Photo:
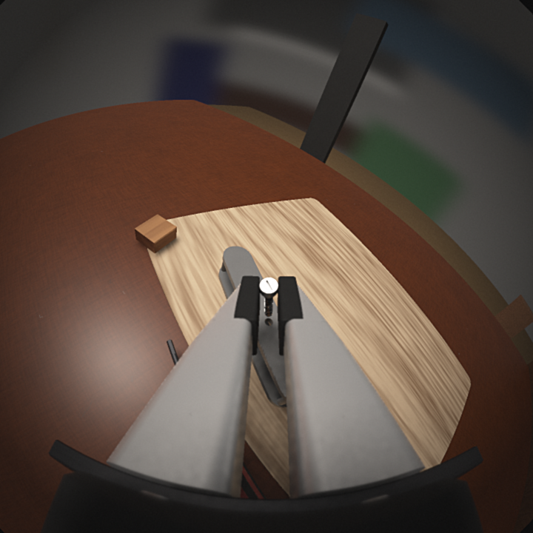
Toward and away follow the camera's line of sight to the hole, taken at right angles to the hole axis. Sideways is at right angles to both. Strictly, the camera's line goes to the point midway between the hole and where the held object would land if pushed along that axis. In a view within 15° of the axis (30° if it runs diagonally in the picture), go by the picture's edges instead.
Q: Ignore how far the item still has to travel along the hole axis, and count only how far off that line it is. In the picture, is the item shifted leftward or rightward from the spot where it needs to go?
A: It's shifted leftward.

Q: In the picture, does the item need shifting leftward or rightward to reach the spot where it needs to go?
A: It needs shifting rightward.

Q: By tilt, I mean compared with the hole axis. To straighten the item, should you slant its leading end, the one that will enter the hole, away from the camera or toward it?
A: toward

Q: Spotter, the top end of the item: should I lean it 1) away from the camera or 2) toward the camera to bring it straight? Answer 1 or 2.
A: 1

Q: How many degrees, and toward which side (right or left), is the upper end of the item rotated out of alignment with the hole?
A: 11° to the left

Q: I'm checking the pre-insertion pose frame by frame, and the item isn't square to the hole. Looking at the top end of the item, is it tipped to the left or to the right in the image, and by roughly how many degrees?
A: To the left, about 11°
